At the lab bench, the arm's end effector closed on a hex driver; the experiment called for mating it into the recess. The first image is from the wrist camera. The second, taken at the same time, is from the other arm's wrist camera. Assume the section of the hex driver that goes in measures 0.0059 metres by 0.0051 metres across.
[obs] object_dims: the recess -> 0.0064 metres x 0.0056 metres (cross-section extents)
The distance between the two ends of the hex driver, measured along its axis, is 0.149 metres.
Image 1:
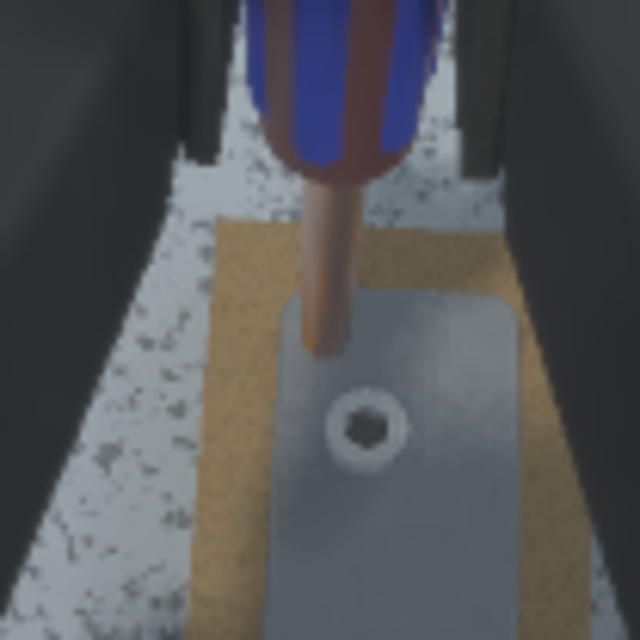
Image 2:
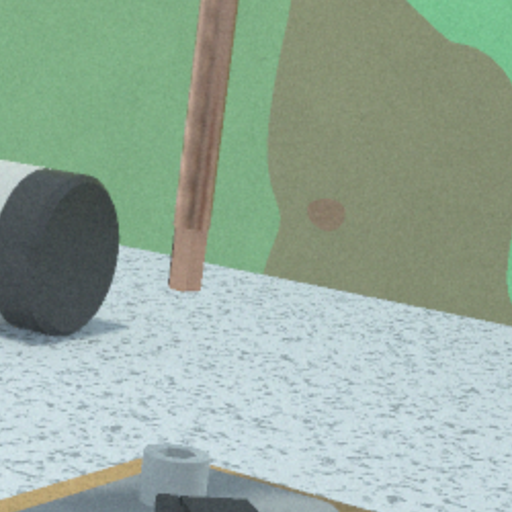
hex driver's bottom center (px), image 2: (183, 289)
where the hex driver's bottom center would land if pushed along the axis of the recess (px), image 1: (322, 383)
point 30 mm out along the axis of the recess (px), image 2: (200, 268)
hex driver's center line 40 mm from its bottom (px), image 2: (215, 30)
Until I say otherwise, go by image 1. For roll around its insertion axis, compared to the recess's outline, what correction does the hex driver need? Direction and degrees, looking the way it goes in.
Counterclockwise 23°
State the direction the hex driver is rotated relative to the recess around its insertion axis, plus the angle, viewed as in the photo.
clockwise, 23°
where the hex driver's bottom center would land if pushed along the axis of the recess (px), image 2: (165, 438)
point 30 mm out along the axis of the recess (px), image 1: (376, 380)
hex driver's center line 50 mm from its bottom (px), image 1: (332, 220)
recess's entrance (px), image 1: (367, 427)
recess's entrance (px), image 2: (177, 453)
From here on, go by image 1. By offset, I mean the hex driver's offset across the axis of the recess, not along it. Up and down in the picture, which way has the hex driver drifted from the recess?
Up
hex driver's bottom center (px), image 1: (325, 340)
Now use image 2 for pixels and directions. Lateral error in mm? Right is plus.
-2.2 mm
